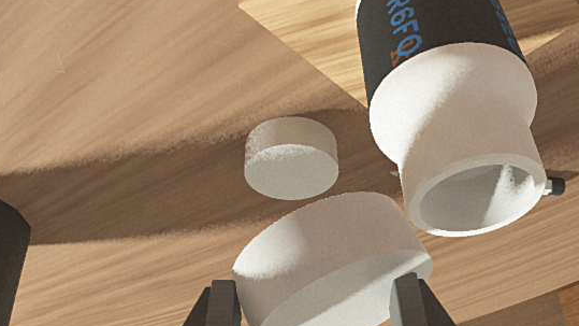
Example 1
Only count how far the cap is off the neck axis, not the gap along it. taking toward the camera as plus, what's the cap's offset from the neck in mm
+9 mm
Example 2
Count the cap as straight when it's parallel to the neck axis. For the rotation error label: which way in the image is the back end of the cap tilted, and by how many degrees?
Right, 21°
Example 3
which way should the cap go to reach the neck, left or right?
right
